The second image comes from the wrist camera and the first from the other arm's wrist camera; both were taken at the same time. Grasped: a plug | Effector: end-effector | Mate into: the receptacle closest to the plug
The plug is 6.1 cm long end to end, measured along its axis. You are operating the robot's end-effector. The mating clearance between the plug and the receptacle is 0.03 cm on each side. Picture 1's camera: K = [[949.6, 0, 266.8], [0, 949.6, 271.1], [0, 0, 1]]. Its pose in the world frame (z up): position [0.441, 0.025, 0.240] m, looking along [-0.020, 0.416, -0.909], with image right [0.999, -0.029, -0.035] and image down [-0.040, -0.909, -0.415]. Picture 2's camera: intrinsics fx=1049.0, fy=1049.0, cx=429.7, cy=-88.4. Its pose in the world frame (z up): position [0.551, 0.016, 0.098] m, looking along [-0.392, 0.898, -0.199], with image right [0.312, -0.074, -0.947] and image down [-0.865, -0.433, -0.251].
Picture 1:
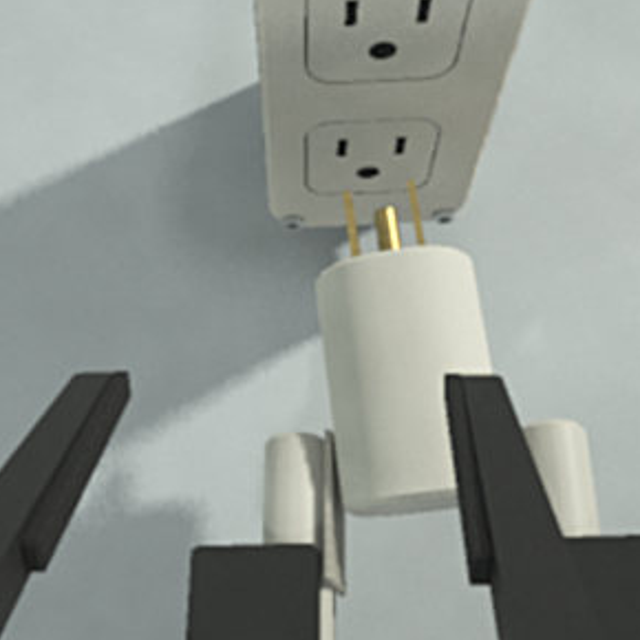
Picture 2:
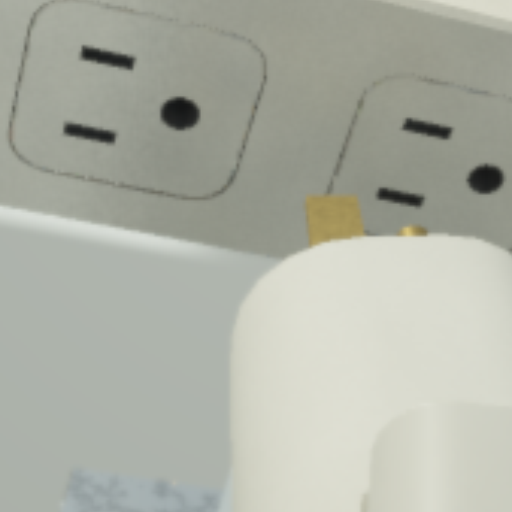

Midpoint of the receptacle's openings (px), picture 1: x=369, y=159
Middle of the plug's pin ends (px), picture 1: x=381, y=200
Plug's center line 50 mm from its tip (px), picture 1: x=419, y=445
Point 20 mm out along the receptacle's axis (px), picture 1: x=376, y=239
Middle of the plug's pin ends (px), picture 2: x=366, y=239
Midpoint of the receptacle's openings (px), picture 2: x=447, y=171
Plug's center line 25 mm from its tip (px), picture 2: x=397, y=399
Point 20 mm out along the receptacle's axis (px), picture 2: x=461, y=274
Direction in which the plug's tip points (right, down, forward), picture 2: [-0.19, -0.39, 0.90]
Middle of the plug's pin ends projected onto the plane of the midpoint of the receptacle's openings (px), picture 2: x=363, y=150
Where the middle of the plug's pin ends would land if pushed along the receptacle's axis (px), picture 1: x=375, y=127
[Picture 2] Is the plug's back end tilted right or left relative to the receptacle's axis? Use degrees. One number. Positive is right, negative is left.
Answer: 7
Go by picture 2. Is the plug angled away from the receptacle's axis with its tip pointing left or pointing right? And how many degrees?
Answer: Left, 7 degrees
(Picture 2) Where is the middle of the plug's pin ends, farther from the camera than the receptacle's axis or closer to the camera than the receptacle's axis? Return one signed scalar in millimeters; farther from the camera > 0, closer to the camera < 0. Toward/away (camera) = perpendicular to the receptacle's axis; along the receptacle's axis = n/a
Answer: -5.0
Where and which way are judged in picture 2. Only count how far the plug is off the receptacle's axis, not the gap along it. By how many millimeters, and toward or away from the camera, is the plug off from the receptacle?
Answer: 5.0 mm toward the camera.
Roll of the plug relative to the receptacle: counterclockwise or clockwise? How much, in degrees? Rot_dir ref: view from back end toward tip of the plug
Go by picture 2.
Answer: Counterclockwise, 10 degrees
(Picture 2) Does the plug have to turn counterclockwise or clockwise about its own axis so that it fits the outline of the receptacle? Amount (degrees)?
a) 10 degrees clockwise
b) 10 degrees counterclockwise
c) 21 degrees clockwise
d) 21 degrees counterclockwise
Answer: a
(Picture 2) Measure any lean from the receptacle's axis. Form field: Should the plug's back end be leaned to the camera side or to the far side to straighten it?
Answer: The back end should be leaned 2° to the far side.
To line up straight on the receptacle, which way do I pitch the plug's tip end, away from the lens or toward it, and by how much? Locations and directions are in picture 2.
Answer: Toward the lens, 2°
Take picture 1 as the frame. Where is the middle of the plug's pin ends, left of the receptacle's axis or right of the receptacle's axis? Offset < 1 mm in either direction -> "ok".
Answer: Right
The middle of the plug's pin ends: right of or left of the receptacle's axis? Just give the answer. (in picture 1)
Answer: Right
